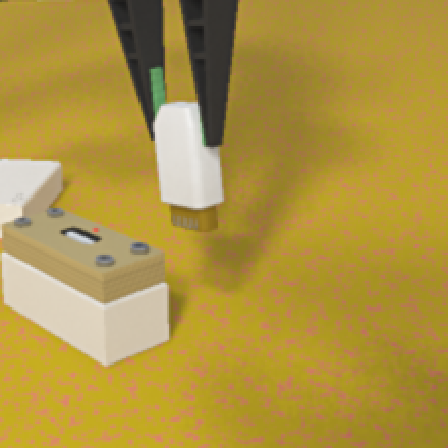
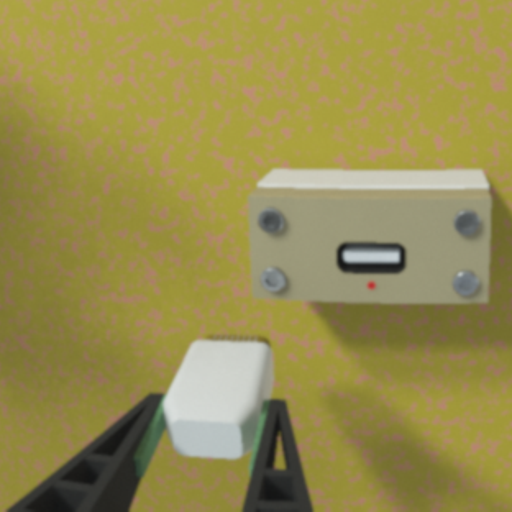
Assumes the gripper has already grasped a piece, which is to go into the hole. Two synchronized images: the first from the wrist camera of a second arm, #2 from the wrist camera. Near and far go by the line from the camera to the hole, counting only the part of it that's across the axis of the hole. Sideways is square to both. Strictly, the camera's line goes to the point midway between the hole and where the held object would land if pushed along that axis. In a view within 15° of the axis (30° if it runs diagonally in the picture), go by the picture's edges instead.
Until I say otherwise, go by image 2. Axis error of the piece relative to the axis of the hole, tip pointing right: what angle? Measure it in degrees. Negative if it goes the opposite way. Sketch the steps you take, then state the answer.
Tip at (237, 348)
30 mm back along its center line: (215, 412)
If it were straight, that would be at (199, 410)
The difference has a component of 16.1 px right
At about 5.06 px/mm, that's 16.1 / 5.06 = 3.2 mm
Its tail end leans asin(3.2 / 30) = 6° that way, so its tip points left
Answer: -6

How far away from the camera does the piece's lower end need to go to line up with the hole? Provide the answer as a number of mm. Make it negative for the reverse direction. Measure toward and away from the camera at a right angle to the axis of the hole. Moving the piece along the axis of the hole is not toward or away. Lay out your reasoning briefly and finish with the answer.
Image 2: tip at (237, 348), hole at (371, 258)
Image 1: tip at (194, 226), hole at (80, 235)
Let g be the gap along the axis, d the offset away from image 2's camera, and s the offset to the right in image 2
s ≈ -19.8 mm
In image 2 it looks 29.2 mm out along the axis: 0.33 g + 0.93 d + 0.18 s = 29.2
In image 1 it looks 2.1 mm out along the axis: 0.93 g + 0.09 d + 0.36 s = 2.1
Solving: g = 6.7 mm, d = 32.8 mm
Answer: -32.8
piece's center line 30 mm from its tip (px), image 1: (185, 135)
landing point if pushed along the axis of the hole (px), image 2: (244, 337)
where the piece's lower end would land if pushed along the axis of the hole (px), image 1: (195, 245)

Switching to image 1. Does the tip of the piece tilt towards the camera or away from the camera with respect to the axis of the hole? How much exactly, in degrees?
towards, 5°

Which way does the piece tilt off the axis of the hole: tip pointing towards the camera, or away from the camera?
towards

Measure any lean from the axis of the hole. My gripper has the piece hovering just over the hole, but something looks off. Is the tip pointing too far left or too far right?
Too far right.

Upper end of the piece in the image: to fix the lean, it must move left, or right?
right
